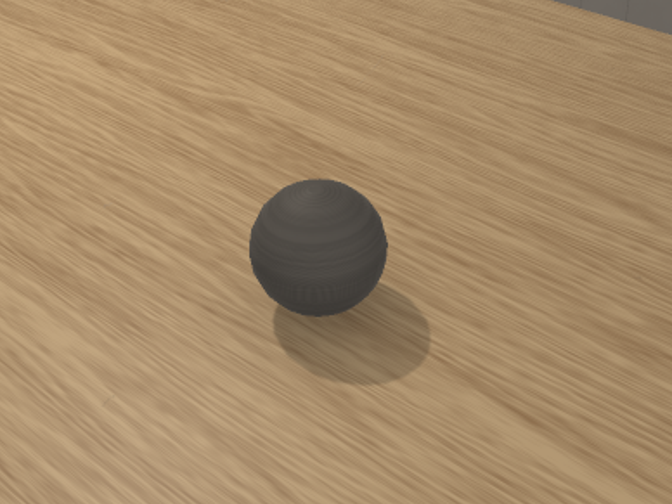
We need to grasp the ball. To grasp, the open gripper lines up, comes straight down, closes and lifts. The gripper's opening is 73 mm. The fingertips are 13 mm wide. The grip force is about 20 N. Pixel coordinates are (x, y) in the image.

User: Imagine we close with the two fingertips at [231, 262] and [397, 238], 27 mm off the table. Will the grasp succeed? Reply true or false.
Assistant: true
